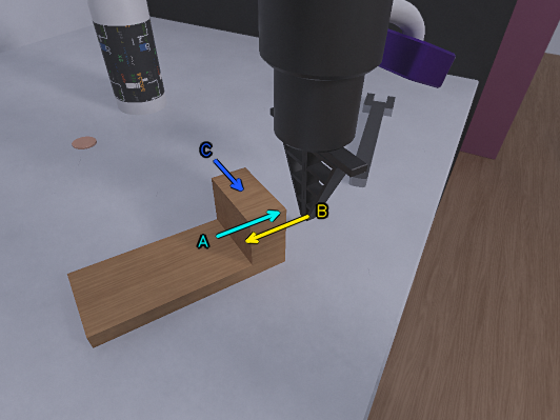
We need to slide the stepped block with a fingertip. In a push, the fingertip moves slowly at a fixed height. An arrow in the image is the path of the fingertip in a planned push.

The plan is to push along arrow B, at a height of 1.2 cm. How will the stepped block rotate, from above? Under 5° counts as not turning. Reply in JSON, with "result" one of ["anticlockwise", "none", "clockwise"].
{"result": "none"}
